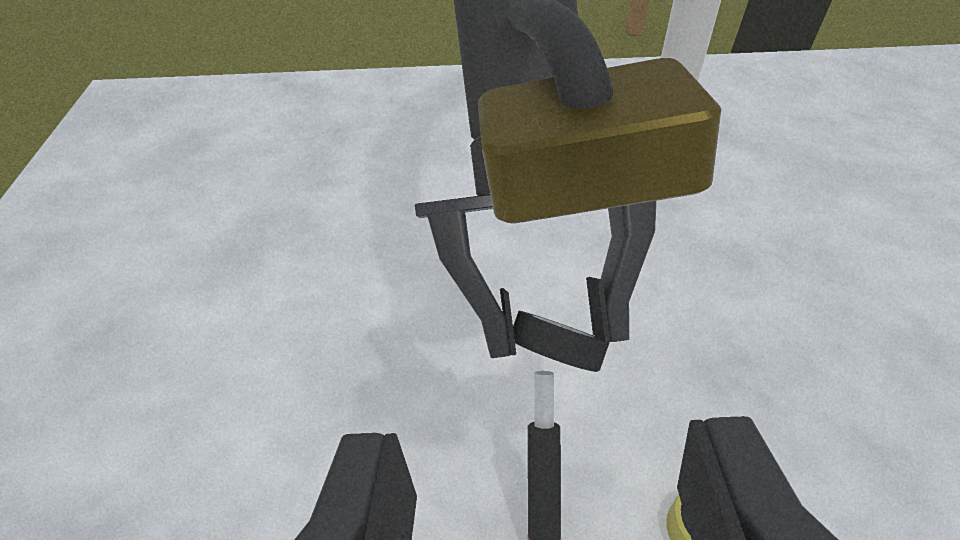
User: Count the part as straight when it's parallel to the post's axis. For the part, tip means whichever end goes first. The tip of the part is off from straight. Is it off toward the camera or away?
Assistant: toward
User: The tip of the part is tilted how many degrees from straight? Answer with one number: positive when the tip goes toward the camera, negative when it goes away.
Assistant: +5°
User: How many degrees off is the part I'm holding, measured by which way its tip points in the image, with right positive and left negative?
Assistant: -19°
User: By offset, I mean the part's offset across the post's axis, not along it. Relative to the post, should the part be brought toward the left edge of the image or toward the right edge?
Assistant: It should be brought toward the left edge.
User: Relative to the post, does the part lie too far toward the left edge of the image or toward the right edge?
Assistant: It lies too far toward the right edge.
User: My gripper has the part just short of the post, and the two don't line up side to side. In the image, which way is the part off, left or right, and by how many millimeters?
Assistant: Right, 4.6 mm
